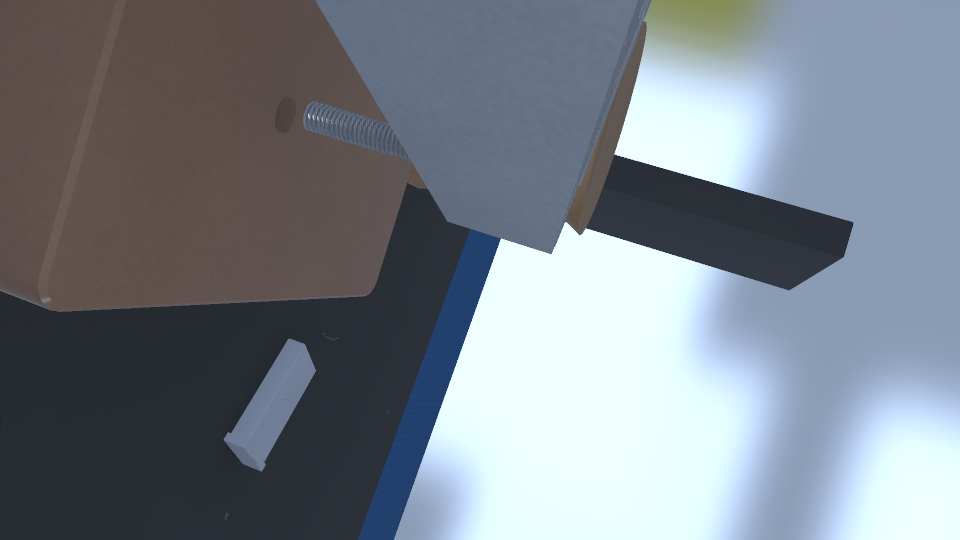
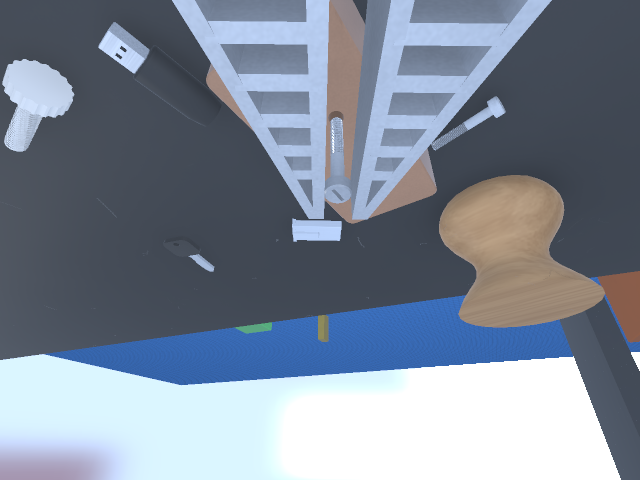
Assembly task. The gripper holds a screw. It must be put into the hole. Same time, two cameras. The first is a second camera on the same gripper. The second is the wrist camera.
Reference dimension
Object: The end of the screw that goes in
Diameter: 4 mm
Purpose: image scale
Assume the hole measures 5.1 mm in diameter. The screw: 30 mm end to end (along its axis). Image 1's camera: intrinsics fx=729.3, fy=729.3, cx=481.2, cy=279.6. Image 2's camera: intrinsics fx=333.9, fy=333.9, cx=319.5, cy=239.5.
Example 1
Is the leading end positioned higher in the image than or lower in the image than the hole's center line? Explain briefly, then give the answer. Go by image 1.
Leading end at (310, 115), hole at (285, 115)
Gap along the axis ≈ 4.0 mm
Pushed straight in, it lands at (283, 107)
Its miss has a component of 6.6 px up in the image
Scale that way ≈ 7.64 px/mm
Offset = 6.6 / 7.64 = 0.9 mm
Answer: Higher

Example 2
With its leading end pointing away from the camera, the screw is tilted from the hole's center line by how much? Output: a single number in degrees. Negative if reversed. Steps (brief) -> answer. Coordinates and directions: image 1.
If it were straight, the screw would be seen about 63° from end-on
It's seen about 63° from end-on
Its back end leans 63 - 63 = 0°
Answer: 0

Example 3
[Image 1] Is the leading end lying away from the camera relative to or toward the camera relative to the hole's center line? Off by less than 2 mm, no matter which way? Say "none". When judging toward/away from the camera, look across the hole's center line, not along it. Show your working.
Image 1: leading end at (310, 115), hole at (285, 115)
Image 2: leading end at (336, 122), hole at (336, 117)
Let g be the gap along the axis, d the offset away from image 1's camera, and s the offset downward in image 1
s ≈ -0.9 mm
In image 1 it looks 3.0 mm out along the axis: 0.88 g + 0.48 d = 3.0
In image 2 it looks 0.1 mm across the axis (right is positive): 0.58 d - 0.81 s = 0.1
Solving: g = 4.0 mm, d = -1.1 mm
Answer: none
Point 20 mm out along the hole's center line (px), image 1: (423, 156)
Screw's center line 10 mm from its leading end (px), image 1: (379, 136)
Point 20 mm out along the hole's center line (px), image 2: (337, 161)
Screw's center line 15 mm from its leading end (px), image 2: (337, 155)
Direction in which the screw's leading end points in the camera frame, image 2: [0.01, -0.84, 0.54]
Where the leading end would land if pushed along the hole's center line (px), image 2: (336, 114)
